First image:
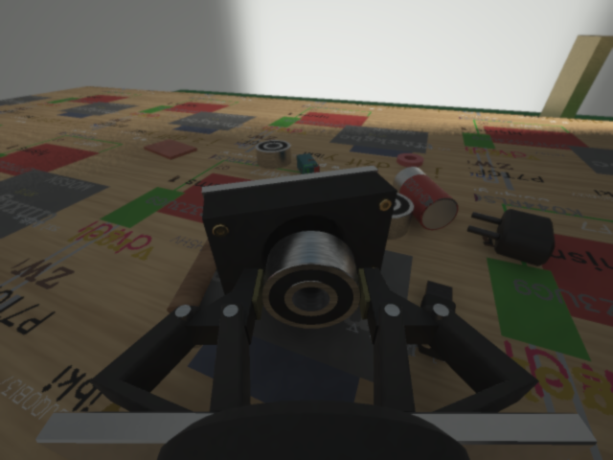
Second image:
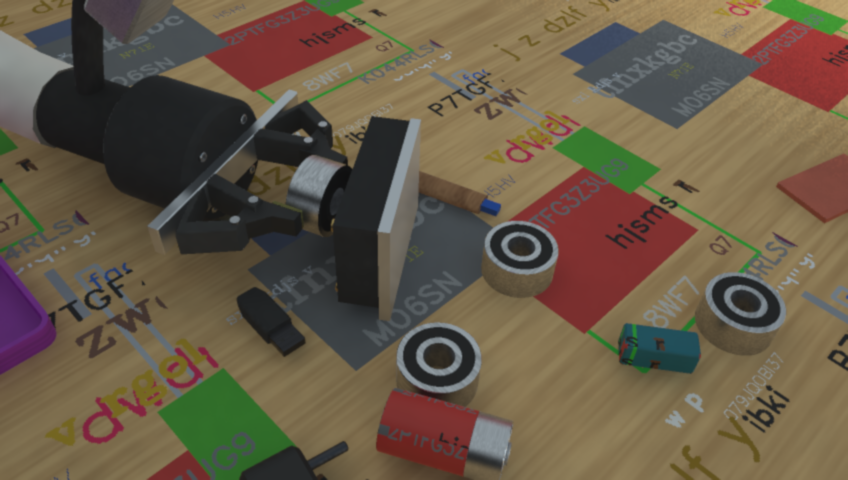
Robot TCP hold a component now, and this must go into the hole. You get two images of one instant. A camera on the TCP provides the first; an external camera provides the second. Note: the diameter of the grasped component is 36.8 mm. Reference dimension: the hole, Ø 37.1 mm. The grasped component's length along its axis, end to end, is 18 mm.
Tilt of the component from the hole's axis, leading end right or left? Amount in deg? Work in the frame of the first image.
right, 14 degrees
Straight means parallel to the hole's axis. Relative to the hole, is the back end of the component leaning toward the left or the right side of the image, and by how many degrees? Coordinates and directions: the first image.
Toward the left side, 14 degrees
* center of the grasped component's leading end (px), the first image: [310, 265]
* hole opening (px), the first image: [305, 251]
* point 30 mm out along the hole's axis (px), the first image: [325, 304]
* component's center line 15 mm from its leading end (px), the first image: [310, 293]
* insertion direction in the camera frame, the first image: [-0.25, -0.57, 0.78]
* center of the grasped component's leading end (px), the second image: [336, 201]
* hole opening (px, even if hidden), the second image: [355, 203]
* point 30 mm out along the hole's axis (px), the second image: [295, 195]
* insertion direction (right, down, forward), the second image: [0.99, 0.14, -0.08]
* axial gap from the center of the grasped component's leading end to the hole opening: 9.4 mm
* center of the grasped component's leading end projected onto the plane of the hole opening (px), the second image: [355, 203]
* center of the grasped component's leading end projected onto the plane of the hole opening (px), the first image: [305, 251]
